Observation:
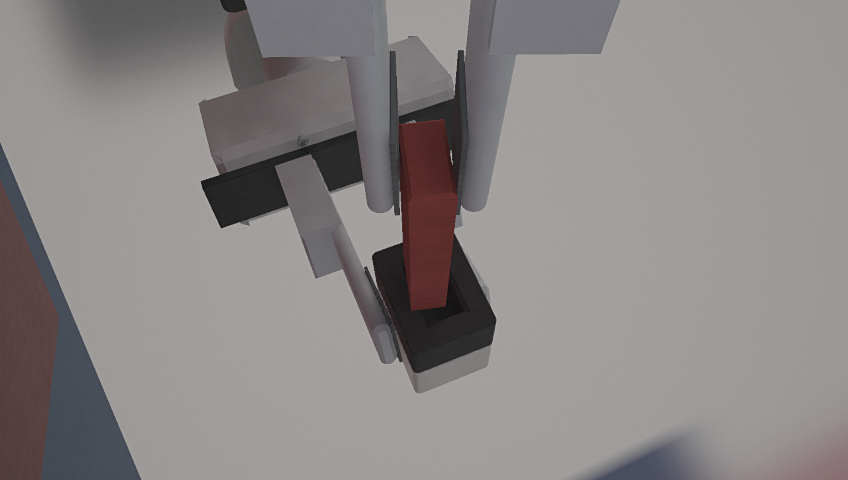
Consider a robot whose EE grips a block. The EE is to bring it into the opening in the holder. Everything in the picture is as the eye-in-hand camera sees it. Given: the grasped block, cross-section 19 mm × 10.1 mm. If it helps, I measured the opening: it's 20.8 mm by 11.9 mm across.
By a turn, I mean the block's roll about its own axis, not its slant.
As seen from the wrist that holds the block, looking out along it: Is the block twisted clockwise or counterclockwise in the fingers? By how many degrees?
counterclockwise, 7°
